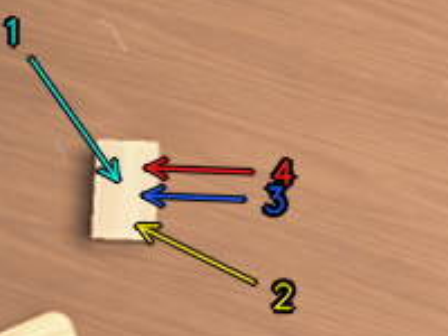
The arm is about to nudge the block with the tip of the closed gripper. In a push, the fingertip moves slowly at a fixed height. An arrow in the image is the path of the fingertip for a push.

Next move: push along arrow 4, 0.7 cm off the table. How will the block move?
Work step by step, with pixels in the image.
The push goes from [251, 171] to [147, 167].
In the image, it goes mostly left.
The center of mass is at [127, 193].
The push's line passes above the center of mass.
Pushing left, above the center of mass, turns it counterclockwise.
Answer: It slides, and turns counterclockwise by about 35° (seen from above).
